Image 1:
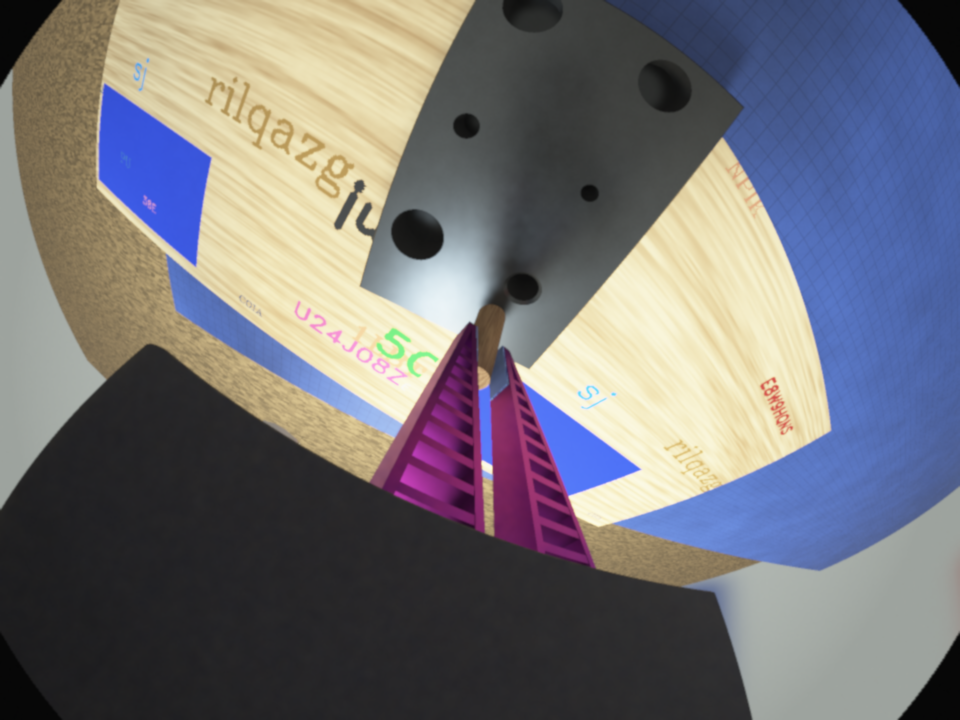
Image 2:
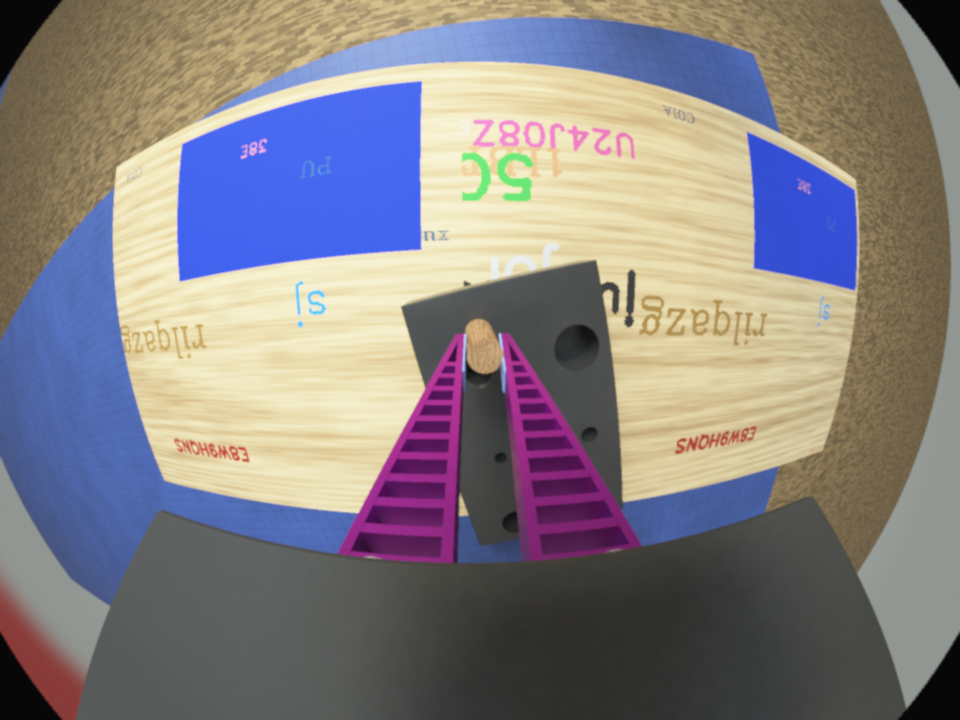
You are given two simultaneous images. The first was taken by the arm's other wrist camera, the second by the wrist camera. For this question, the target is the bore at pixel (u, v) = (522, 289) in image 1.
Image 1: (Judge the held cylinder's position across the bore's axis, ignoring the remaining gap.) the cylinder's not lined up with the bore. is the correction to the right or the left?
to the right

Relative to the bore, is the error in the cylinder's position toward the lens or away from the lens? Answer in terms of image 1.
Away from the lens
